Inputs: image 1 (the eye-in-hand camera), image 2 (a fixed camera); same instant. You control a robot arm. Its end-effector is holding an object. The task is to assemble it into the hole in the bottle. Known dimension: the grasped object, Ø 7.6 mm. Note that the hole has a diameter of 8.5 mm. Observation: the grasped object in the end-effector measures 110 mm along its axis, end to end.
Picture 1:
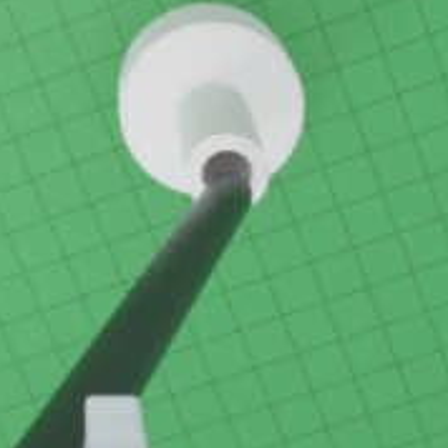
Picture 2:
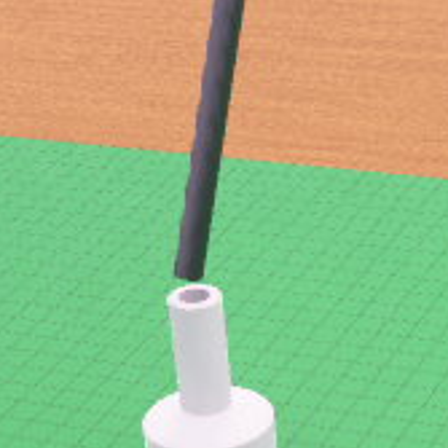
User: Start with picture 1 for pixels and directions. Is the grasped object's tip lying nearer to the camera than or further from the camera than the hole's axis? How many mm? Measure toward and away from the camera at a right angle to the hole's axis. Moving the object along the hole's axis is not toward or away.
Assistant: further, 1.6 mm
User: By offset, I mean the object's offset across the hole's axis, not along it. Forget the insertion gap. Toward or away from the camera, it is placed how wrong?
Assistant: Too far away from the camera
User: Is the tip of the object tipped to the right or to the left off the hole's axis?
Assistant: right
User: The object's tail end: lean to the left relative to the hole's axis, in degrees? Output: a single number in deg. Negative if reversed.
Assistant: 13
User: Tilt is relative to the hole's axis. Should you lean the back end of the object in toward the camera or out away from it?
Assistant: away
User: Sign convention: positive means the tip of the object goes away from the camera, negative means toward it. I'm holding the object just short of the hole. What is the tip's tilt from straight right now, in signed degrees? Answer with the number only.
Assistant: 8
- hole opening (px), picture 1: x=227, y=174
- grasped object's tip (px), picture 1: x=229, y=194
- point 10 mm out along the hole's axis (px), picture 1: x=232, y=196
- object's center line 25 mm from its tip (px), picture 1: x=199, y=240
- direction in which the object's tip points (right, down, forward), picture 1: [0.31, -0.16, 0.94]
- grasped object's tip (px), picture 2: x=188, y=276
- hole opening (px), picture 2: x=194, y=295
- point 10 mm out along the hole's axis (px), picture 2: x=190, y=259
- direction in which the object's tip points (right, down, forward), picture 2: [-0.17, 0.88, 0.44]
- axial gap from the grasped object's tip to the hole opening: 5.0 mm
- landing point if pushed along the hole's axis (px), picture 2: x=190, y=294
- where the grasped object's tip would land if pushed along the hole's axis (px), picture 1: x=226, y=183
